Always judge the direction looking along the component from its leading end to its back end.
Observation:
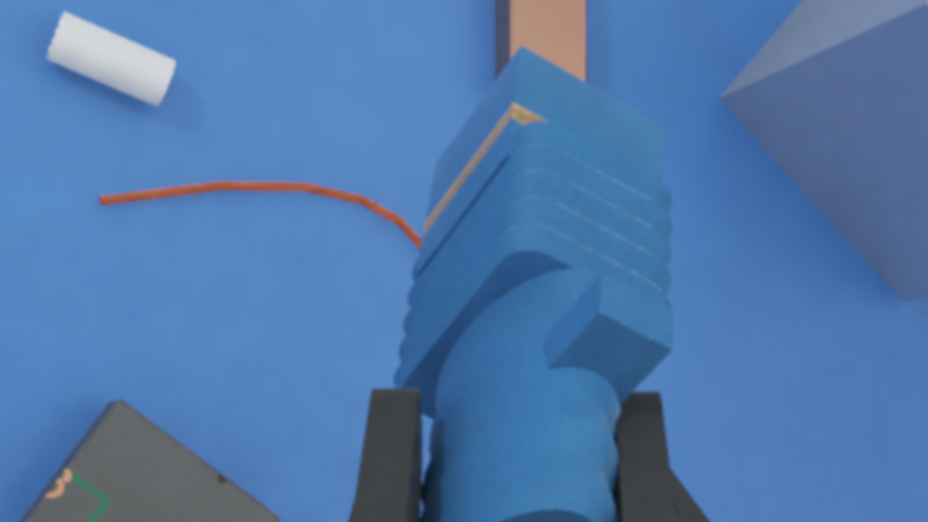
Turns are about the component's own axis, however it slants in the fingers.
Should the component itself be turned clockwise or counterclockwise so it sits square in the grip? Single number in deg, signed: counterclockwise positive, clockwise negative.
-31
